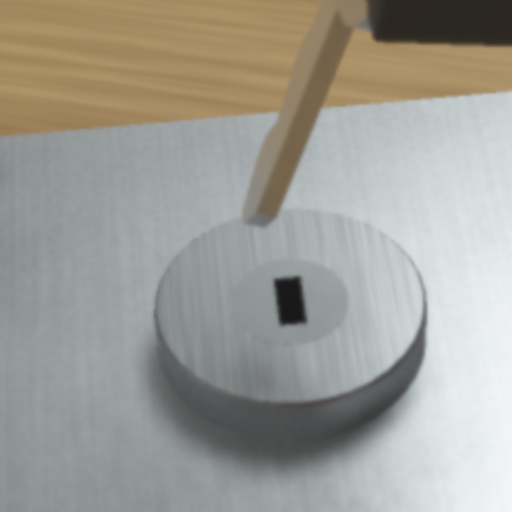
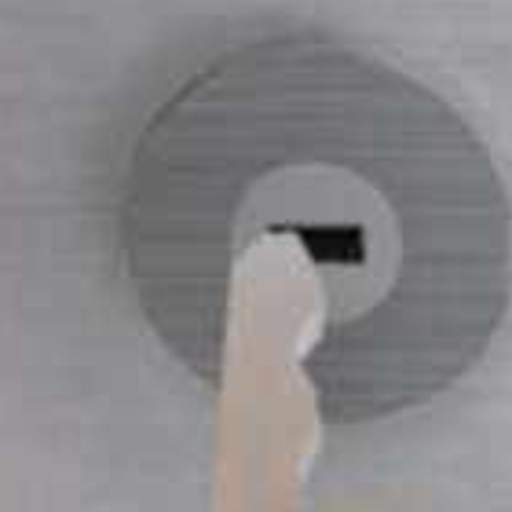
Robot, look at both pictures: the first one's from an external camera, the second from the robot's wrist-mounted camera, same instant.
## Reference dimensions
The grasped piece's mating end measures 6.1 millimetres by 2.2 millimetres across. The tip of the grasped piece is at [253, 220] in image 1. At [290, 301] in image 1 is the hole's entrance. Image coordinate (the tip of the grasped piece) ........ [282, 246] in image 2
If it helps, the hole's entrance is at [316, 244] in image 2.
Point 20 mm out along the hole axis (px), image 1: [283, 157]
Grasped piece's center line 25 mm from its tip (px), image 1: [338, 6]
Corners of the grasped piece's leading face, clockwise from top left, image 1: [241, 212], [262, 216], [264, 228], [243, 223]
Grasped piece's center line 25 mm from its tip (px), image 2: [268, 503]
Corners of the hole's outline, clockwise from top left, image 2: [267, 224], [363, 224], [365, 264], [270, 263]
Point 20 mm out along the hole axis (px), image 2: [258, 331]
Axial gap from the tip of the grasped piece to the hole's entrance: 11.9 mm
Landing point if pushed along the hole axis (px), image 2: [316, 199]
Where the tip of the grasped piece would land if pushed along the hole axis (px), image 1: [258, 303]
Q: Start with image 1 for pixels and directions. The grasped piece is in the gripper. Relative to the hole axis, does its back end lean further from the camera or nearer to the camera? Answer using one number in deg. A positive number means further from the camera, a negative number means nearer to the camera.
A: 9
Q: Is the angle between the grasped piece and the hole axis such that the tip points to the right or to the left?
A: Left
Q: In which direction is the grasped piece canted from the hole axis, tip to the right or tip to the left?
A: Left
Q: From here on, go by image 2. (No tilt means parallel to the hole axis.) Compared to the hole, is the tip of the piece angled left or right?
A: Left.
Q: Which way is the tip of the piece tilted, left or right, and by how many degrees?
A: Left, 7 degrees
